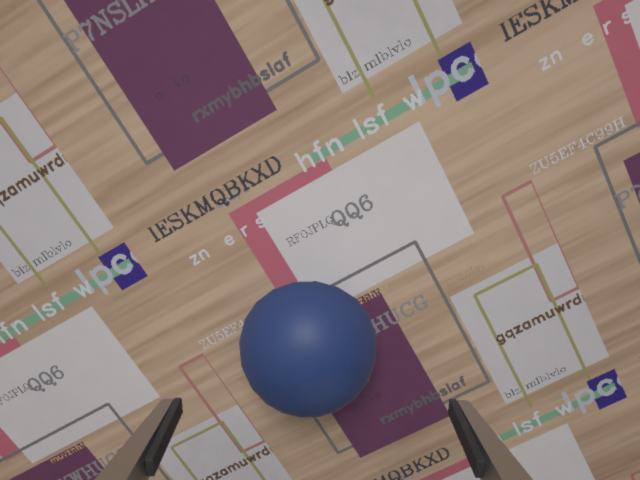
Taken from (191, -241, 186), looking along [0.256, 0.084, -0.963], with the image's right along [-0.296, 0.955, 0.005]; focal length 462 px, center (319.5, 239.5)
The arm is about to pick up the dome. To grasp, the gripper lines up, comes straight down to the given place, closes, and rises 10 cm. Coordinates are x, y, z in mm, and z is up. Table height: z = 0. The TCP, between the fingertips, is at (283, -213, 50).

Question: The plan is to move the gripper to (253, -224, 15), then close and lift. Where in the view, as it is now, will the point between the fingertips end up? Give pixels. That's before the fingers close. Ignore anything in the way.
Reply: (311, 279)

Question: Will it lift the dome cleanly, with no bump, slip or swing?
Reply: No.
